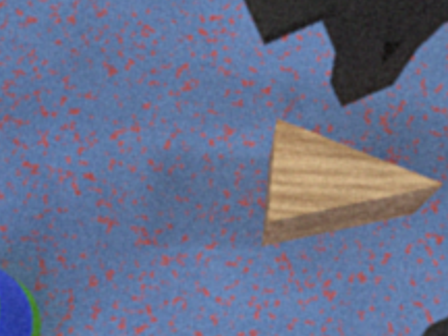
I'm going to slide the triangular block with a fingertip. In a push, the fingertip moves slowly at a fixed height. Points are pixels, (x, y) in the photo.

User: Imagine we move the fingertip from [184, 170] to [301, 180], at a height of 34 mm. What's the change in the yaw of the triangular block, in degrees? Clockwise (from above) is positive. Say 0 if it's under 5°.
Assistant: 0
